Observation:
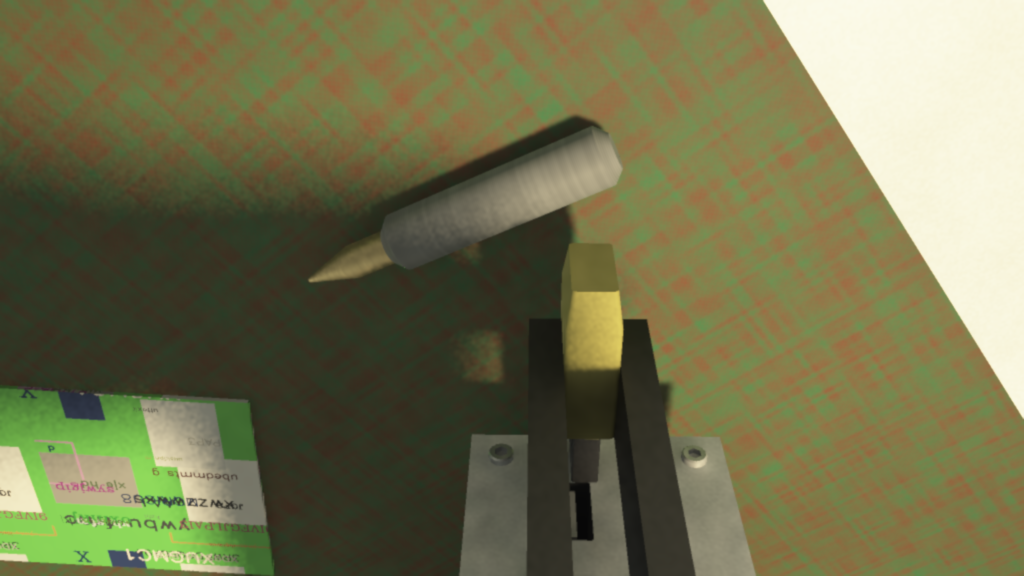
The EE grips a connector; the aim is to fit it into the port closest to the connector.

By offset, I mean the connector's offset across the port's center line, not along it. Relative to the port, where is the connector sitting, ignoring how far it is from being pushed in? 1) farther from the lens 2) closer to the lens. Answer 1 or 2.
1
